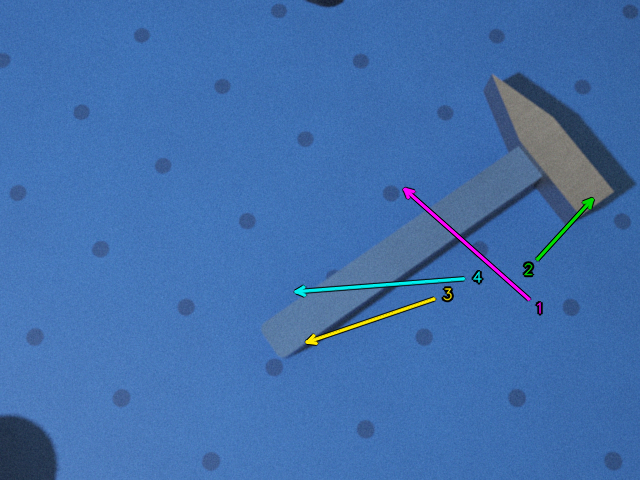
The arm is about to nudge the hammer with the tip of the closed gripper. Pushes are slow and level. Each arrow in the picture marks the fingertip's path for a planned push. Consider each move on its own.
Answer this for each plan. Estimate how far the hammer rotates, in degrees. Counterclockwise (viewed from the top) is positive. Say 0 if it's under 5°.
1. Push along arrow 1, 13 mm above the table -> -35
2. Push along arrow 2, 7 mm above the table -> 30
